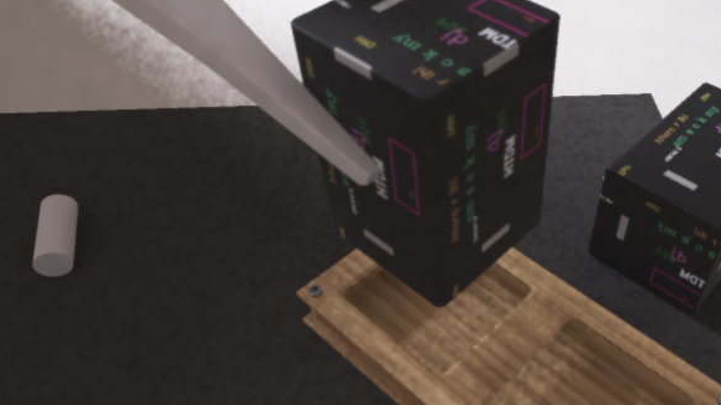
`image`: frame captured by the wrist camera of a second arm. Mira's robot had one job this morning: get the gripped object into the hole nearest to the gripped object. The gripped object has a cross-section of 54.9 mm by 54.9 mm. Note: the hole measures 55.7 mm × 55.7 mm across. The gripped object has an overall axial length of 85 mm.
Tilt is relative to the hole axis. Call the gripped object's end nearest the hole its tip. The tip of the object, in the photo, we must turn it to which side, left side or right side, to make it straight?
left

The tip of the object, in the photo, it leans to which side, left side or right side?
right
